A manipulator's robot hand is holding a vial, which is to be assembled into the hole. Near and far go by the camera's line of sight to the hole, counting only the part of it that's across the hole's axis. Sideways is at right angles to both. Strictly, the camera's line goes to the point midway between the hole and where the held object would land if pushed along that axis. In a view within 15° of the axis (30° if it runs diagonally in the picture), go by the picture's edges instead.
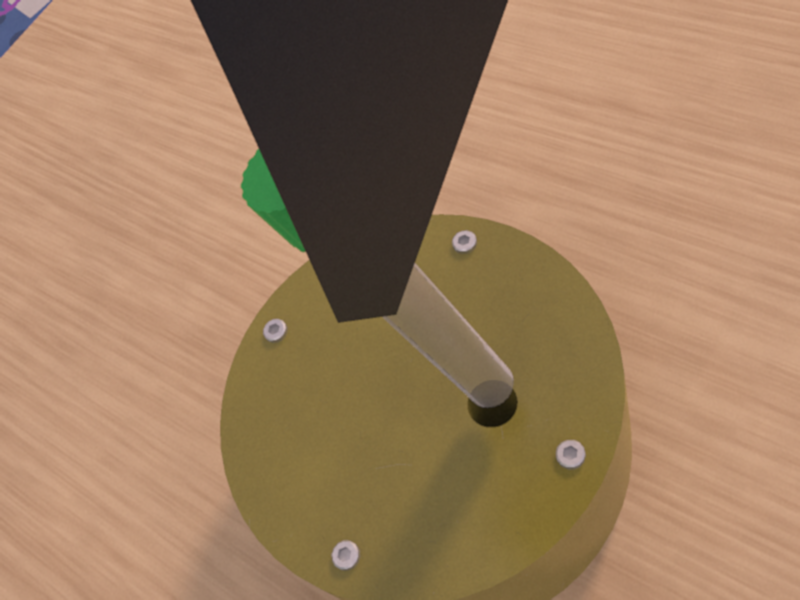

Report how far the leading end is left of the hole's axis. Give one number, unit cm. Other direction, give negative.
-0.15
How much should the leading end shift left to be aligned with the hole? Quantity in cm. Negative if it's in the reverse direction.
0.15
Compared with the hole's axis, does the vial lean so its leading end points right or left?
right
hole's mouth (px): (492, 403)
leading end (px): (491, 385)
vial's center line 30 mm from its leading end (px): (434, 327)
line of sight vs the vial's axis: 28°
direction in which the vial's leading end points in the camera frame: [0.42, 0.42, 0.80]
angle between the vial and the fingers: 25°
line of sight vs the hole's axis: 24°
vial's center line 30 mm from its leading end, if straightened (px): (460, 318)
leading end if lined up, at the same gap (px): (484, 387)
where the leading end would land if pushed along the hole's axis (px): (499, 401)
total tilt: 9°
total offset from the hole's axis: 0.15 cm
